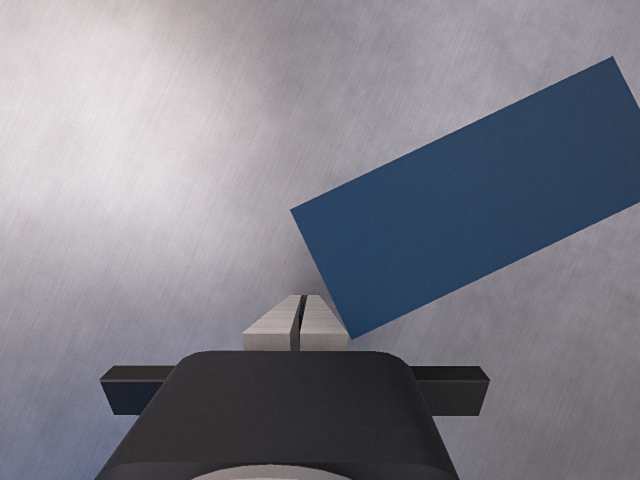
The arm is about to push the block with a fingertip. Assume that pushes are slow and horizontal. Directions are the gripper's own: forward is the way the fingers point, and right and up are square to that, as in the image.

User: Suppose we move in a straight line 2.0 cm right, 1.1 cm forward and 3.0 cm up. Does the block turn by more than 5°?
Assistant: Yes
